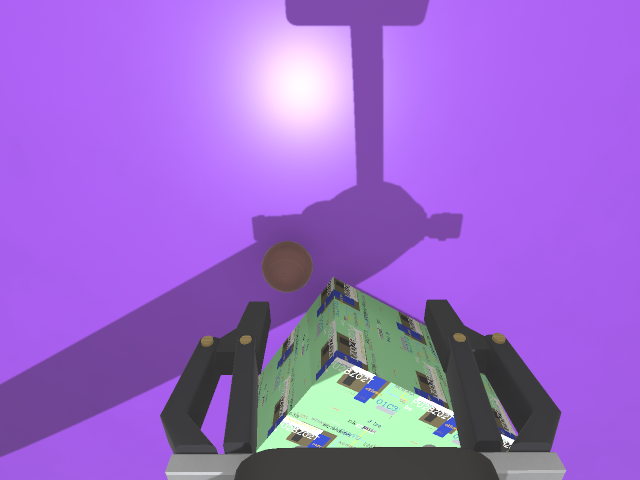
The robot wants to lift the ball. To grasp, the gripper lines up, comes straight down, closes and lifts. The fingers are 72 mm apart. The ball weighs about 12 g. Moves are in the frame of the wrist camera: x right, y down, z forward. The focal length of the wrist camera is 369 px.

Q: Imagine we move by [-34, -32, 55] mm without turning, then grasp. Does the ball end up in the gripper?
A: No.

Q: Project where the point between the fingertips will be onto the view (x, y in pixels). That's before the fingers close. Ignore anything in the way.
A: [285, 242]

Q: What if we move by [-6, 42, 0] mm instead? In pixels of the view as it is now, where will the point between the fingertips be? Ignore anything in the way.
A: [334, 402]

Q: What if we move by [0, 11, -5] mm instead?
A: [348, 338]
